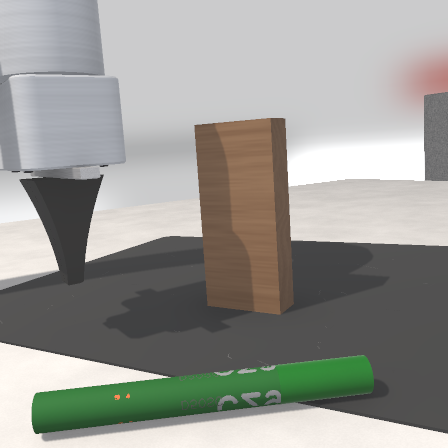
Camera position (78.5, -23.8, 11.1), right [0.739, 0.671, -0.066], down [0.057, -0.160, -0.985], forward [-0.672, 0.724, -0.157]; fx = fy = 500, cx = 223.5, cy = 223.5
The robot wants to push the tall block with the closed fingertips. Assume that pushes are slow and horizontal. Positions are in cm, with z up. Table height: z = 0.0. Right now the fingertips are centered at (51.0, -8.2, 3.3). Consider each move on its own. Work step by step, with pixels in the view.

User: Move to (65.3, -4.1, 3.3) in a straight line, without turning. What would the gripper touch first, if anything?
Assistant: Path of the gripper's tip: (72, 282) to (305, 302)
Height above the table: 3.3 cm to 3.3 cm
Nothing is in the way.
Answer: Nothing

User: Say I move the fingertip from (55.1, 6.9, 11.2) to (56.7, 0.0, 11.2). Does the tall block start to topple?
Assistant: Center of mass: (244, 215)
Path: (267, 141) to (220, 144)
The push is 11.2 cm up, and the edge of the base is 1.2 cm past the center of mass.
Tipping takes table friction over about 0.1, and most tables have more.
Answer: Yes.
